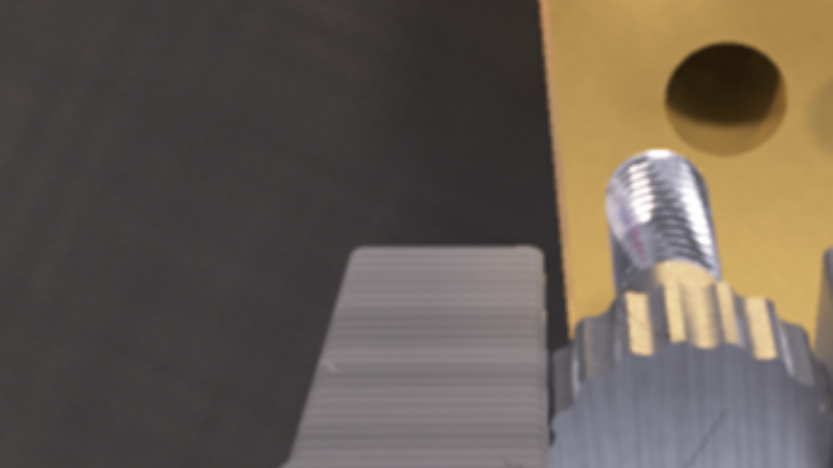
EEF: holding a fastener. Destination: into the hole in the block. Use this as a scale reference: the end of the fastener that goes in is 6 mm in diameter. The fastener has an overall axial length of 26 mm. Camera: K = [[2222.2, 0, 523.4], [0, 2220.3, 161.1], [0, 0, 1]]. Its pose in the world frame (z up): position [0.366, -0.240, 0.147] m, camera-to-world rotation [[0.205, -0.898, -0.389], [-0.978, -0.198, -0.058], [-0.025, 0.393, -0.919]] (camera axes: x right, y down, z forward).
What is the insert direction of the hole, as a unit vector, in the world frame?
[0.00, 0.00, -1.00]
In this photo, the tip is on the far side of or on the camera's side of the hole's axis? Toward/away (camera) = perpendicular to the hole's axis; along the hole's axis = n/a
far side
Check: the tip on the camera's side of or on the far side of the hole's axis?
far side
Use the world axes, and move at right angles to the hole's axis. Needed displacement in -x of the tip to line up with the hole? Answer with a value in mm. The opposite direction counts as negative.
-3.3
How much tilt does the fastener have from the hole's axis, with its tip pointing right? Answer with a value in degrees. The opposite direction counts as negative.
-1
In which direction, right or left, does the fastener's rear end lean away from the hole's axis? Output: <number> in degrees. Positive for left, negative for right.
-1
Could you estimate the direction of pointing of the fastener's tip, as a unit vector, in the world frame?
[0.09, 0.06, -0.99]
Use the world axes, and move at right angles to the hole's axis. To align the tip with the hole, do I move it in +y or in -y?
-y
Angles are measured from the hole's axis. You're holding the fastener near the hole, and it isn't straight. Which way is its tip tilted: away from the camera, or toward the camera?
toward
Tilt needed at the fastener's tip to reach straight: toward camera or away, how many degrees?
Away, 6°
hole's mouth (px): (726, 99)
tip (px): (656, 192)
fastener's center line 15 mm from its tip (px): (674, 335)
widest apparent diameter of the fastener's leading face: 100 px
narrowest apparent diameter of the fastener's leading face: 85 px
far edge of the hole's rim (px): (732, 156)
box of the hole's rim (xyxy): [664, 42, 787, 156]
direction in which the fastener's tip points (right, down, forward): [-0.01, -0.48, 0.88]
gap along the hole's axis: 8.5 mm
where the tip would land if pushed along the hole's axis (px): (652, 136)
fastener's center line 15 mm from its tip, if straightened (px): (665, 310)
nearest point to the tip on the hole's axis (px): (734, 154)
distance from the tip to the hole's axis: 5.1 mm
